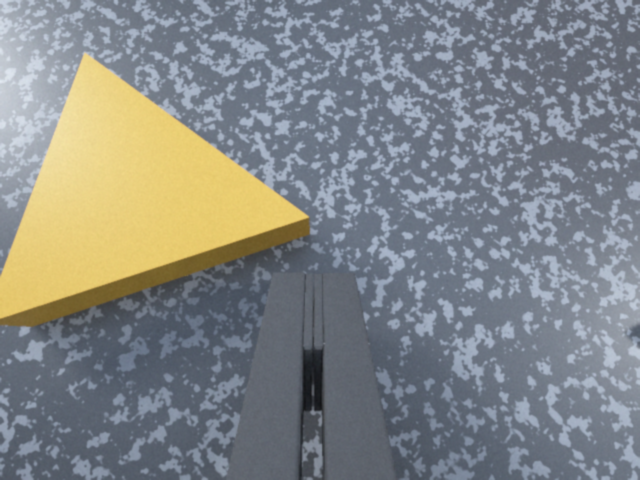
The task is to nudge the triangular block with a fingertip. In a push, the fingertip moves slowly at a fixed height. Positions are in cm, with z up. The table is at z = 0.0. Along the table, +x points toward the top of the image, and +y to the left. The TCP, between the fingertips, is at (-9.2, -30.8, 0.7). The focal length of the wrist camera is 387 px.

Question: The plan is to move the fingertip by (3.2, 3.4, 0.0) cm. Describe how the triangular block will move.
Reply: It slides, and turns counterclockwise by about 35° (seen from above).
